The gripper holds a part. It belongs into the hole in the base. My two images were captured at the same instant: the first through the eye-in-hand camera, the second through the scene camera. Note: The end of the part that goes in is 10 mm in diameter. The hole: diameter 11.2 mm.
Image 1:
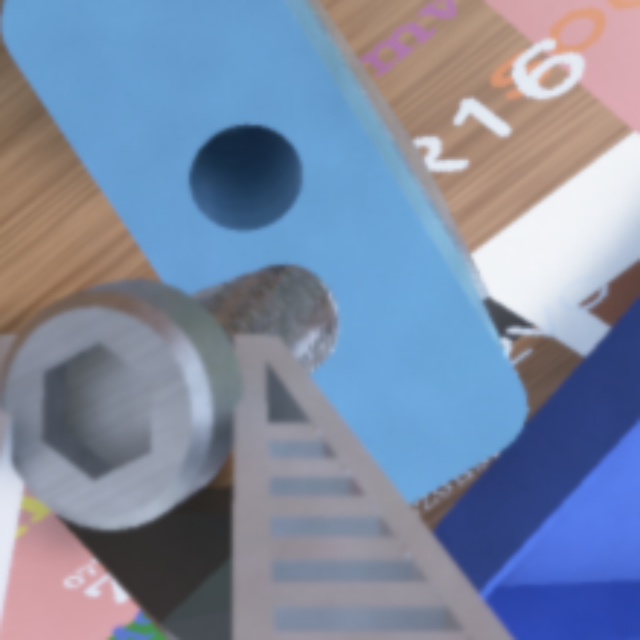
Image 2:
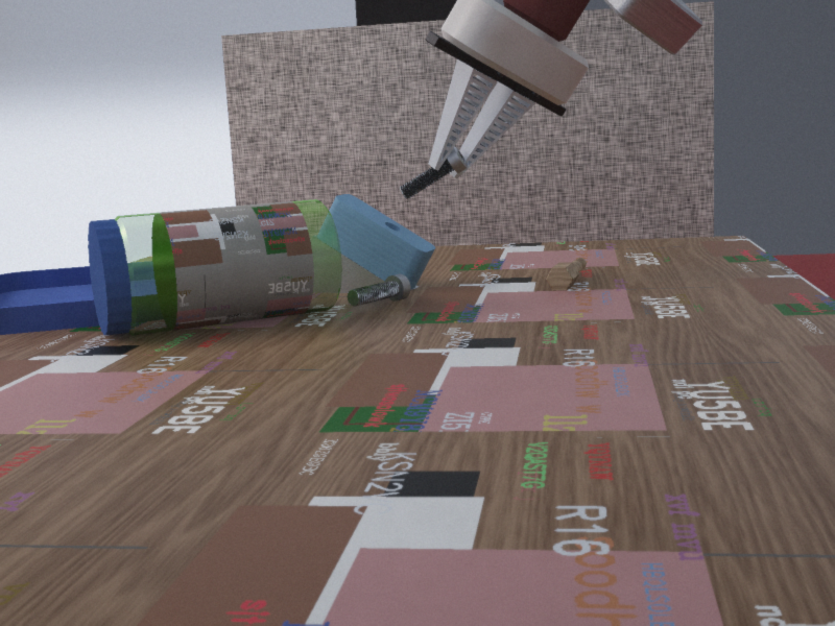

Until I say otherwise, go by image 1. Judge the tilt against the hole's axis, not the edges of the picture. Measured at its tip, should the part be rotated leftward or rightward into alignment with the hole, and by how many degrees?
Leftward, 19°
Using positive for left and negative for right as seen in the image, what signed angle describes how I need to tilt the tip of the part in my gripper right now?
19°
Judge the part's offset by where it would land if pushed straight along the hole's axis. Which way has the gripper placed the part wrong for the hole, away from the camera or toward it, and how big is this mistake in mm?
Away from the camera, 4.1 mm.
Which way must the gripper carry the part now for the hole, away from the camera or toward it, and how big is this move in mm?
Toward the camera, 4.1 mm.
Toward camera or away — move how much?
4.1 mm toward the camera.
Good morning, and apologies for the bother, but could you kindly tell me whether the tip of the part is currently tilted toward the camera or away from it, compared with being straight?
Away
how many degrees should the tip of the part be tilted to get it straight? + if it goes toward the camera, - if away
+25°
